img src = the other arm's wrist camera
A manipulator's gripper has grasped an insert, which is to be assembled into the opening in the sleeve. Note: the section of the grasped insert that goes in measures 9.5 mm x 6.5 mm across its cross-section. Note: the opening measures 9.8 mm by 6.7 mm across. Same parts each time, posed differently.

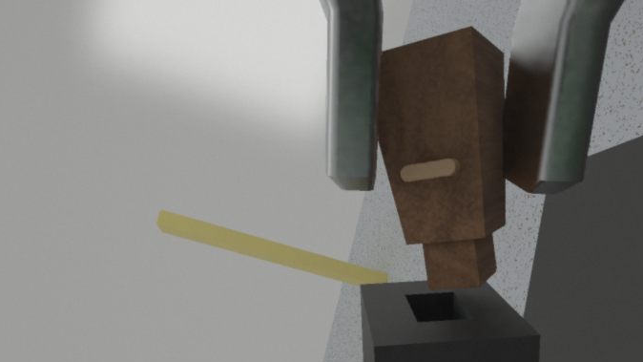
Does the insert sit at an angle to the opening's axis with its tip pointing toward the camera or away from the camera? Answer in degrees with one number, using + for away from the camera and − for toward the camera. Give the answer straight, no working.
-6.8

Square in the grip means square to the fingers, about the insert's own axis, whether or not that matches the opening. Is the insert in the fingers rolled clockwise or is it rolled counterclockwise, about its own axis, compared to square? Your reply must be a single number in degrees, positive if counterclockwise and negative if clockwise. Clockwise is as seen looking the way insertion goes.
-31.3

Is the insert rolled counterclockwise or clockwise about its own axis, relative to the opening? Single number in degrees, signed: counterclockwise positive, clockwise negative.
-30.1

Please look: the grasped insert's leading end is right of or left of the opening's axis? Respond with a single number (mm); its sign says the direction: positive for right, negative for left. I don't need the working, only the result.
3

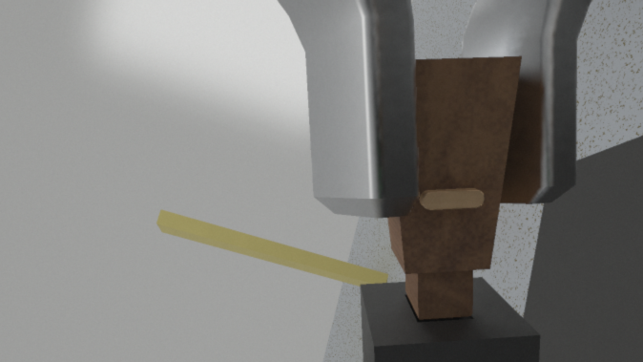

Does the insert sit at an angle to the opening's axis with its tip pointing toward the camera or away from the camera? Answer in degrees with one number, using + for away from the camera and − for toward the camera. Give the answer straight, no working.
-0.4

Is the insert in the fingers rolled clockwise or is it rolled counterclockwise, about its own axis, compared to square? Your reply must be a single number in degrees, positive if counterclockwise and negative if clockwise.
-24.4

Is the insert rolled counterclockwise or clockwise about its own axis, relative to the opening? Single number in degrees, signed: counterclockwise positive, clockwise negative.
0.0

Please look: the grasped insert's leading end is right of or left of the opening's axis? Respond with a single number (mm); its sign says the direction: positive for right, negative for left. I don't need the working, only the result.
0

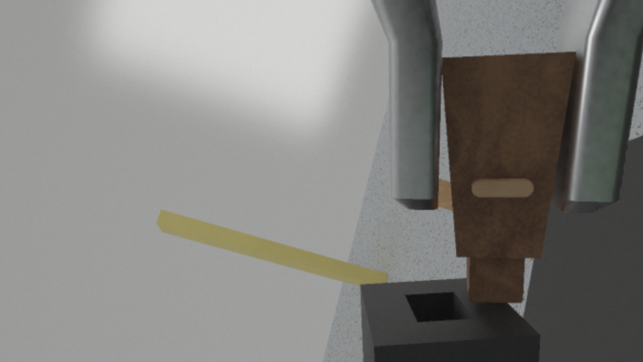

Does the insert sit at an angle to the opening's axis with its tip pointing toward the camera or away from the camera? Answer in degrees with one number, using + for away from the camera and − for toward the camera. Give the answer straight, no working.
-0.8

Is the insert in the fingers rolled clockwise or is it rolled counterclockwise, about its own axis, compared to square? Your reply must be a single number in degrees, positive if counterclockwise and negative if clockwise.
-0.7

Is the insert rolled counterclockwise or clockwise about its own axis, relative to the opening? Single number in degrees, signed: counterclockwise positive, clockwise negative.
-13.4

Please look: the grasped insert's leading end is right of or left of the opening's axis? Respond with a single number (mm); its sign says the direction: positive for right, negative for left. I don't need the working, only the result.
7

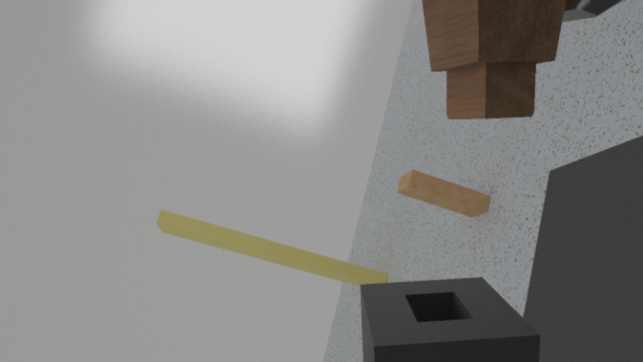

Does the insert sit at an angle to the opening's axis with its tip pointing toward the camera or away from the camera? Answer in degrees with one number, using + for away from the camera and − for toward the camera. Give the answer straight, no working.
0.0

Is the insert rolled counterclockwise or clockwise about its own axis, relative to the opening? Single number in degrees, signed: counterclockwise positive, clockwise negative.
13.4

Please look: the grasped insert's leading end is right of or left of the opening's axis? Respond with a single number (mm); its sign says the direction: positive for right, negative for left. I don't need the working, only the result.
6

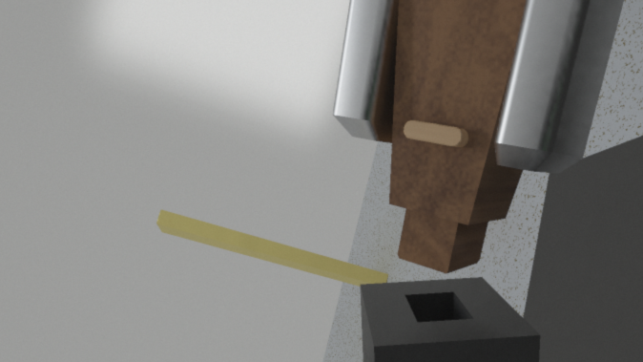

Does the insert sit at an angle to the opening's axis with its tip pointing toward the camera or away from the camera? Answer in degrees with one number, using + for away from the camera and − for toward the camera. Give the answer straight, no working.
-2.2

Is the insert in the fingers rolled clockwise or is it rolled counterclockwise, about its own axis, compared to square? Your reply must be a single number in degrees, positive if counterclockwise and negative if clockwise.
0.0

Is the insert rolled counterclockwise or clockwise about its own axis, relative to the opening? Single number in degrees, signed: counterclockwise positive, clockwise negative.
-38.5

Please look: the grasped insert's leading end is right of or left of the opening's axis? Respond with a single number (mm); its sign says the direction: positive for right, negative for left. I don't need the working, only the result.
0

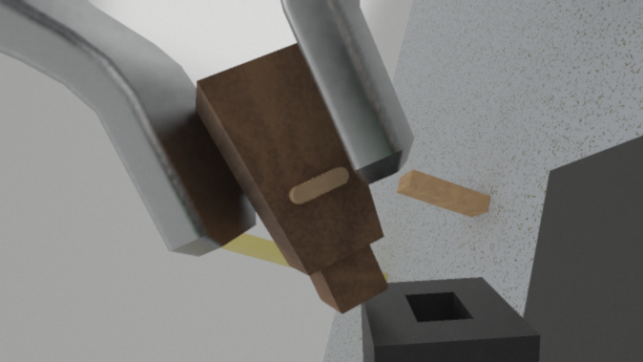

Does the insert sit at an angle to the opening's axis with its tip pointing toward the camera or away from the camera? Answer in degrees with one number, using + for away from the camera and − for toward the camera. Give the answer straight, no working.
-0.8

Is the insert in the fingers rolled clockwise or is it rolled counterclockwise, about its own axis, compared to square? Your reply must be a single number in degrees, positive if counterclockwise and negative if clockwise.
31.3

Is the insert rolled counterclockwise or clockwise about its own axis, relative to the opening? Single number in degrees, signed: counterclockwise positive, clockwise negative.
16.4

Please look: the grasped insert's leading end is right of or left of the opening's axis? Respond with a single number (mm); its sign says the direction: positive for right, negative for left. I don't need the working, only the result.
-10

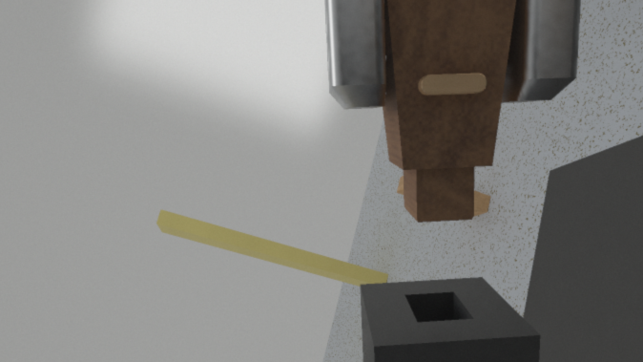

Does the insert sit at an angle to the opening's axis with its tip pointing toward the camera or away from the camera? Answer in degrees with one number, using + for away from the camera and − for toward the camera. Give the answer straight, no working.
0.0

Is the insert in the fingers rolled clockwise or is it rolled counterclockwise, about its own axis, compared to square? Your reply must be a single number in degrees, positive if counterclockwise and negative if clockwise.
0.0

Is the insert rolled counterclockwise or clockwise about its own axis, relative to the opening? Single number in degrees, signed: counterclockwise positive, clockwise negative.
0.0

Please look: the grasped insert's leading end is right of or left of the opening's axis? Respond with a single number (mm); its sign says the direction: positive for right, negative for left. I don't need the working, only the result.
0

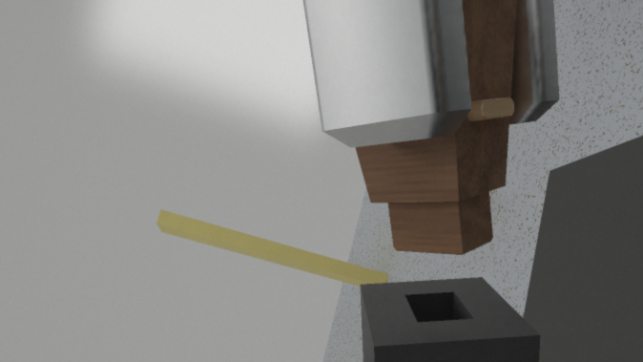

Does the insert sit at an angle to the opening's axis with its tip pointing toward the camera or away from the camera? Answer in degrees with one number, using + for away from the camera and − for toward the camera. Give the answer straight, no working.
-1.3

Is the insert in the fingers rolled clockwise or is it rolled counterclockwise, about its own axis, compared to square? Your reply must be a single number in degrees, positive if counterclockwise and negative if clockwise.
0.0

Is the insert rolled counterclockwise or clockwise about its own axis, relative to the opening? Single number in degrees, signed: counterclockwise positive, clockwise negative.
43.1

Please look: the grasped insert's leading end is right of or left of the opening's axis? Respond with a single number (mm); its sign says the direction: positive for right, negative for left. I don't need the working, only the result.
1
